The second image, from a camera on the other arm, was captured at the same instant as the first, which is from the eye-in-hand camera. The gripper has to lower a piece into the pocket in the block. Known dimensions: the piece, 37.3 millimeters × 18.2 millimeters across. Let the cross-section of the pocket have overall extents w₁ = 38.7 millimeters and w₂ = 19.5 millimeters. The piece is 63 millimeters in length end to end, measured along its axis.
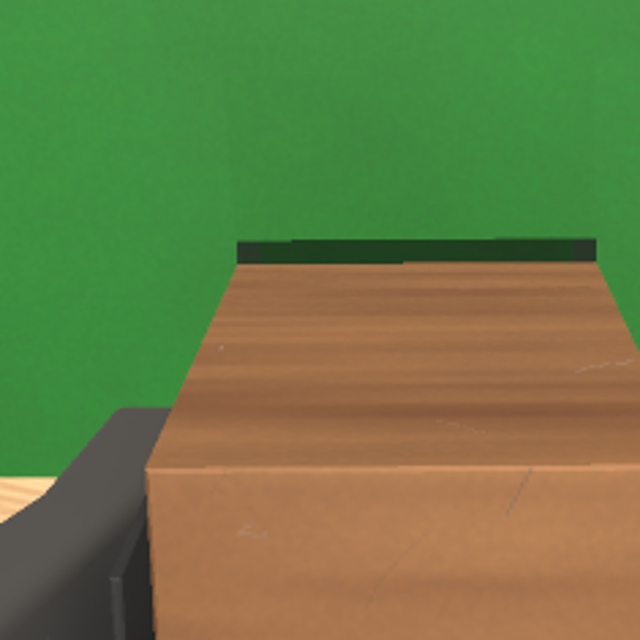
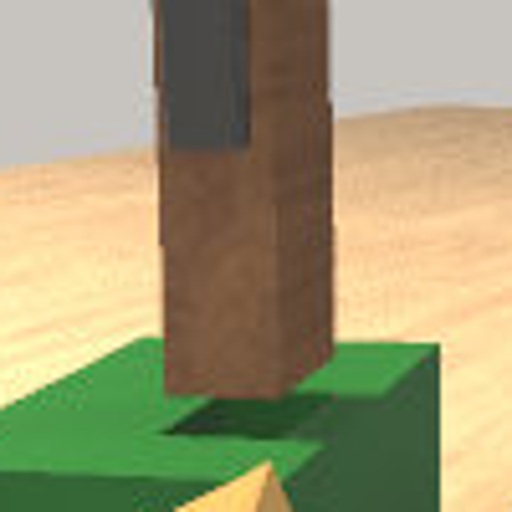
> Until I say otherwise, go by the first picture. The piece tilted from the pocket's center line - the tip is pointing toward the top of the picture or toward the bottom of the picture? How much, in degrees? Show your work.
Tip at (417, 347)
50 mm back along its center line: (418, 520)
If it were straight, that would be at (419, 520)
The difference has a component of 0.0 px toward the top of the picture
At about 12.06 px/mm, that's 0.0 / 12.06 = 0.0 mm
Its rear end leans asin(0.0 / 50) = 0° that way
Answer: 0 deg
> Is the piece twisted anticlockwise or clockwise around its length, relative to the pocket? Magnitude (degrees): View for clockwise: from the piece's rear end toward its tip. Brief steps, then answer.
Across its tip, its midline runs from (241, 348) to (593, 345)
Matched to the pocket, that would run from (241, 348) to (593, 345)
So it's rolled about 0°
Answer: 0 deg
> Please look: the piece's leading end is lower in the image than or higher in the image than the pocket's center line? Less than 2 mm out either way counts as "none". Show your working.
Tip at (417, 347), pocket at (417, 327)
Gap along the axis ≈ 6.0 mm
Pushed straight in, it lands at (417, 332)
Its miss has a component of 4.8 px toward the bottom of the picture
Scale that way ≈ 8.85 px/mm
Offset = 4.8 / 8.85 = 0.5 mm
Answer: none
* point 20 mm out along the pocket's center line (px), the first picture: (417, 380)
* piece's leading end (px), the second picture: (254, 376)
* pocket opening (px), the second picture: (251, 413)
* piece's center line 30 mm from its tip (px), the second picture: (249, 189)
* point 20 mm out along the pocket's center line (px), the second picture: (248, 290)
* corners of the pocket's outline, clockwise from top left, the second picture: (156, 435), (226, 389), (338, 393), (279, 440)
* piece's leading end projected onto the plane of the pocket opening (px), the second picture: (254, 413)
